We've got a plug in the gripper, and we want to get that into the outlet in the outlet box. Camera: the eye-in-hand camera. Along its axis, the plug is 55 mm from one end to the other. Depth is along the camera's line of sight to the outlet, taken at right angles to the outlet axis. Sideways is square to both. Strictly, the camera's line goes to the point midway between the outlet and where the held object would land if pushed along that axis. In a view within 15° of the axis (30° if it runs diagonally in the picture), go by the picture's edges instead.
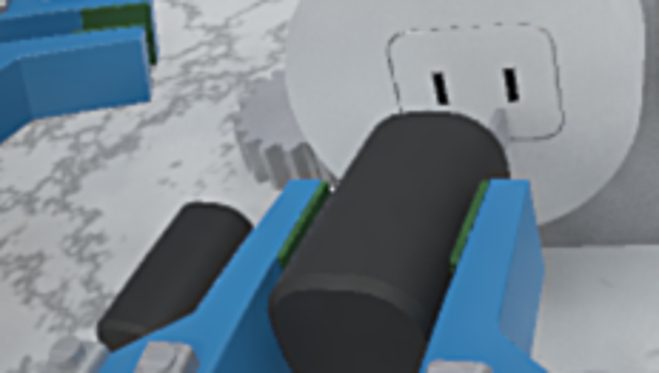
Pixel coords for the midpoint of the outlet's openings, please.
(475, 86)

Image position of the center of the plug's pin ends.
(467, 124)

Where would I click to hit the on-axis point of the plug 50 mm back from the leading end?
(366, 331)

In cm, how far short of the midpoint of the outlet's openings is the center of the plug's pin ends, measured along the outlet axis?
0.91 cm

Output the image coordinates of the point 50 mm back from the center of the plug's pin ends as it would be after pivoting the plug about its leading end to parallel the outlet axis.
(402, 351)

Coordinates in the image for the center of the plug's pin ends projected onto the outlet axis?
(465, 116)

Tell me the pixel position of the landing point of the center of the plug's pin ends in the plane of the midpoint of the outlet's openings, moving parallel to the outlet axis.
(477, 94)

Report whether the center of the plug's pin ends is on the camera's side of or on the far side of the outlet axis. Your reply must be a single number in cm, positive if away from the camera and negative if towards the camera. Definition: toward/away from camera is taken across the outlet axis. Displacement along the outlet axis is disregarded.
0.14

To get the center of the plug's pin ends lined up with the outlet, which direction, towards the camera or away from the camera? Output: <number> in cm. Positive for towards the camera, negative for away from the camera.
0.14

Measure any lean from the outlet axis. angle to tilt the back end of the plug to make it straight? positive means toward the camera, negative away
-2°

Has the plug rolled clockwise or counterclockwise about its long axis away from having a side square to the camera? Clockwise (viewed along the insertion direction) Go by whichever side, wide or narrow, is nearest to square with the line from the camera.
Counterclockwise

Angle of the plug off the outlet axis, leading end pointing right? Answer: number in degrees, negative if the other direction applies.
6

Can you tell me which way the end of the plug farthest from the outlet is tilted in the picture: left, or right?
Left
